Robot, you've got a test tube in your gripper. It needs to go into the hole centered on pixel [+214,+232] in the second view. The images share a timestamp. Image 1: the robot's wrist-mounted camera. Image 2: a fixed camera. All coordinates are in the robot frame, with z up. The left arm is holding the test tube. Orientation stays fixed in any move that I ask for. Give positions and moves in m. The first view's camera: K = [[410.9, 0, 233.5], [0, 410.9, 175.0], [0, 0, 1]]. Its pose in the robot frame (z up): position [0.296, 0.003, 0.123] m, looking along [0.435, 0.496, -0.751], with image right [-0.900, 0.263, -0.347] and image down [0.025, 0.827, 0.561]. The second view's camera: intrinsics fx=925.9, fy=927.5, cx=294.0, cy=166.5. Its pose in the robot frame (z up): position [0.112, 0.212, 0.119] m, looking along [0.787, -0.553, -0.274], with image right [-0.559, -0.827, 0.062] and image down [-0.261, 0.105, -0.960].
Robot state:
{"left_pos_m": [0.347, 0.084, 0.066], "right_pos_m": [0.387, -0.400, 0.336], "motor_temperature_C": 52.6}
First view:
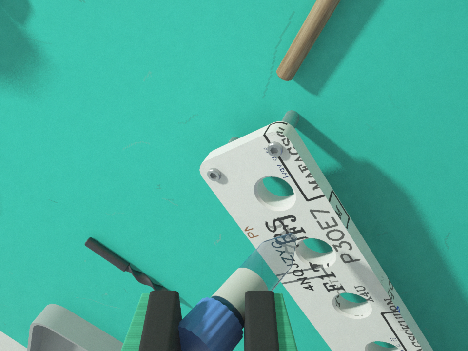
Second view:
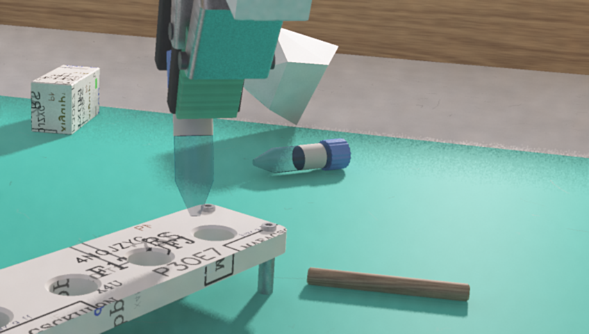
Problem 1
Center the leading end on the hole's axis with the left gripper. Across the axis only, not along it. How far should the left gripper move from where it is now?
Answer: [0.006, -0.010, 0.000]
